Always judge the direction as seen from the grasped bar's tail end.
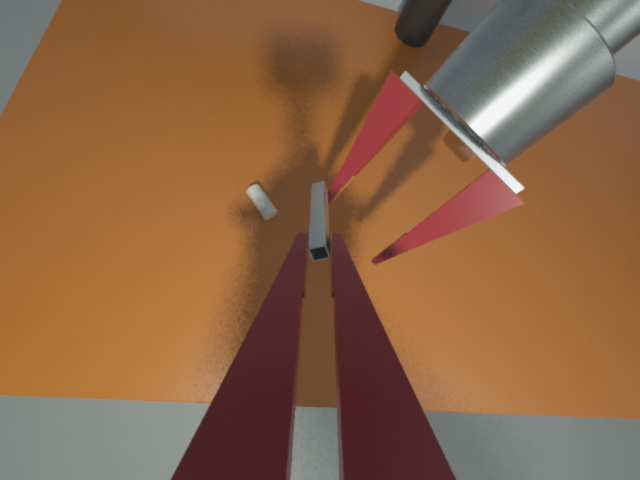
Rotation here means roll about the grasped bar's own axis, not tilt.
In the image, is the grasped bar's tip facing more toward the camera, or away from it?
away

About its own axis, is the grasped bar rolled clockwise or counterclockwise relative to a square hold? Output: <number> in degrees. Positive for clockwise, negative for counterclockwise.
-17
